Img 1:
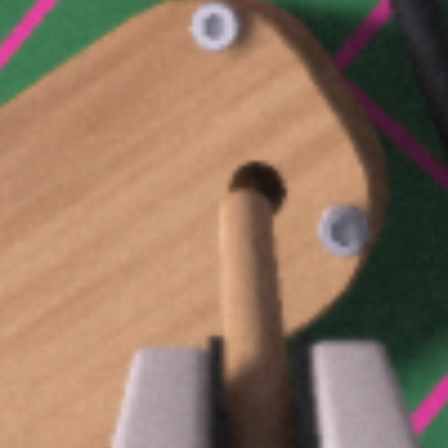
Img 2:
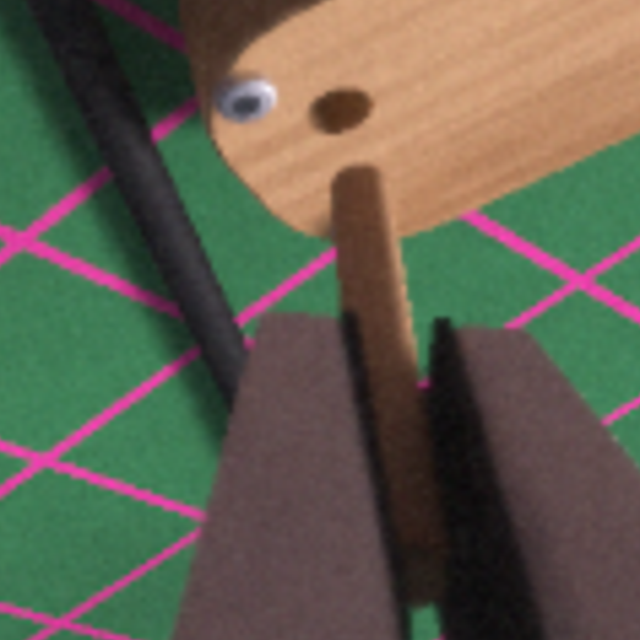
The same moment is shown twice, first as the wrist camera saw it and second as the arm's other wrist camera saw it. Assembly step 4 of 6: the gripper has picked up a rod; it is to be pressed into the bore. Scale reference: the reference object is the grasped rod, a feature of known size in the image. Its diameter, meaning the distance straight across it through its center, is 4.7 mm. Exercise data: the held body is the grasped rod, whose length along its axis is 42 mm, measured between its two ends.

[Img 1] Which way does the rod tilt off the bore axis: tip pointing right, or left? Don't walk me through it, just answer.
left

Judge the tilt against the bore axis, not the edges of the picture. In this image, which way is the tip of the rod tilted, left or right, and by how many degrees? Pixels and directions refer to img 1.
Left, 12 degrees

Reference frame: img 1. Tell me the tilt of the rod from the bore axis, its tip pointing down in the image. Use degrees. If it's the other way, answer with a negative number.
-20

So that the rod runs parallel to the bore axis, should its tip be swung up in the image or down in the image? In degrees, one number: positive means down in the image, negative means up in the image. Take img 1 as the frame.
20

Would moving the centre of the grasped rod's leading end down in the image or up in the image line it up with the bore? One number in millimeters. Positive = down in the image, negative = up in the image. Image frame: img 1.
0

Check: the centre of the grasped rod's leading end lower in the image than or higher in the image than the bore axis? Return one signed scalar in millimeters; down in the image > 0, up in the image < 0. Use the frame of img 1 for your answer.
0

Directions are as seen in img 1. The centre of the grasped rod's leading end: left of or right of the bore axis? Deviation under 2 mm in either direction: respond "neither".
neither
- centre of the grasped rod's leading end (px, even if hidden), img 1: (245, 211)
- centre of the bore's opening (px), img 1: (257, 191)
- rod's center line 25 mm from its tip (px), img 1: (258, 394)
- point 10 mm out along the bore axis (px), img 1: (236, 210)
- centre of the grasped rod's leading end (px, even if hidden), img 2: (359, 187)
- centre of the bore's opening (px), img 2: (340, 111)
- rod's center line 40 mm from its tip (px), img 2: (404, 552)
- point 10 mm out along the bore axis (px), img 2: (369, 205)
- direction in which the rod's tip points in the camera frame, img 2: [0.00, -0.37, 0.93]
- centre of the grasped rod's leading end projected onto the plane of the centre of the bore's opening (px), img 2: (334, 108)
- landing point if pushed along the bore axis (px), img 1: (262, 195)

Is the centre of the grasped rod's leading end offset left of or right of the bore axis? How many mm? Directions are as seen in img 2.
0 mm

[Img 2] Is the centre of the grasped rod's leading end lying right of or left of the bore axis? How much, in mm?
0 mm
